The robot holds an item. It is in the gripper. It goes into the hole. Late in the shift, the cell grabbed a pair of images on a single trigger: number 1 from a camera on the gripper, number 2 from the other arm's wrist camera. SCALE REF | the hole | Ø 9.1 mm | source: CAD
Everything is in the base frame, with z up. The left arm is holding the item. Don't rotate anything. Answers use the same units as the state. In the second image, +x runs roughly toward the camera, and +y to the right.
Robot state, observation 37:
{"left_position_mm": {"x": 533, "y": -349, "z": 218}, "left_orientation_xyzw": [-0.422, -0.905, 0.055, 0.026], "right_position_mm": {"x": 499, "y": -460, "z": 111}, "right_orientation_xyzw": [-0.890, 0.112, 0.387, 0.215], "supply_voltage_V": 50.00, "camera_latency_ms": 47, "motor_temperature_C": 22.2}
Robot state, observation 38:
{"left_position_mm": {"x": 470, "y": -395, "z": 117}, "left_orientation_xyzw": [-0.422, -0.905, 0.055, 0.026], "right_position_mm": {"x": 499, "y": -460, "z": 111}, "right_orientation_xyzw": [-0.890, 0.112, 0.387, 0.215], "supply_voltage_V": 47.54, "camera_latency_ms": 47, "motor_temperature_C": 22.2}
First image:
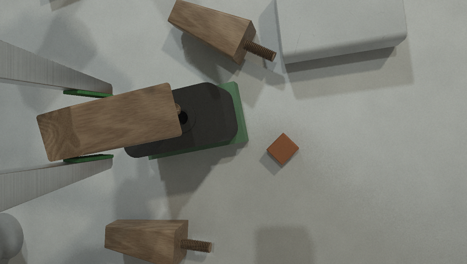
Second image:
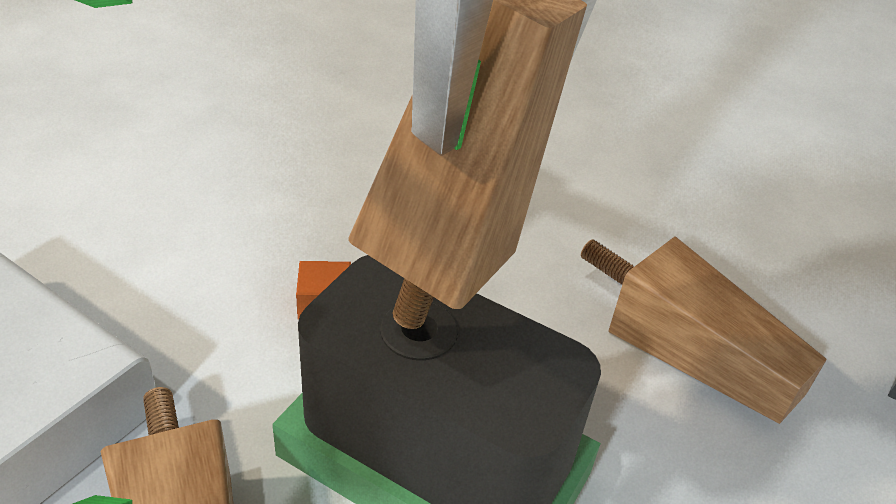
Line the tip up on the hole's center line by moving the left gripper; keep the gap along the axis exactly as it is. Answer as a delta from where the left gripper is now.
{"x": -4, "y": 3, "z": 0}

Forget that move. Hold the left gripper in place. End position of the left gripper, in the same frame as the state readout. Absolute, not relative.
{"x": 470, "y": -395, "z": 117}
